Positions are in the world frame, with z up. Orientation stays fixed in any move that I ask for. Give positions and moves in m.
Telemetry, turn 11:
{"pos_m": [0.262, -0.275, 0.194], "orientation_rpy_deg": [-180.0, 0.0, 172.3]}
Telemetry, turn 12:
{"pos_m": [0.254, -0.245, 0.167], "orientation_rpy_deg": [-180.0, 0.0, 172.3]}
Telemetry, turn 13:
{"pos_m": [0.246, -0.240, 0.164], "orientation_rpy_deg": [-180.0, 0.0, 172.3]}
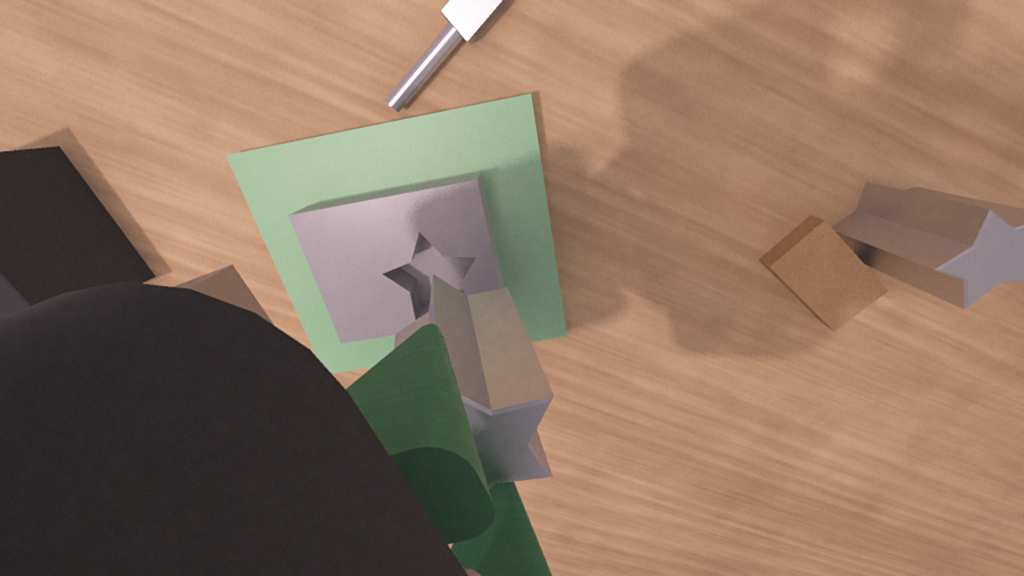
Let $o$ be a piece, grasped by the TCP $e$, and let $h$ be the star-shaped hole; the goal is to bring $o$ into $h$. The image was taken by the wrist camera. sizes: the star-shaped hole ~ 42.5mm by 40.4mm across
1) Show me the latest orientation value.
[-180.0, 0.0, 172.3]
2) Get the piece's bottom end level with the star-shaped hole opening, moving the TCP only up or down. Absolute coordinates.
[0.246, -0.240, 0.118]
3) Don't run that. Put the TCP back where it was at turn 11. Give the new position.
[0.262, -0.275, 0.194]
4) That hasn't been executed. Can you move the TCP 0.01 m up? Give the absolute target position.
[0.246, -0.240, 0.174]
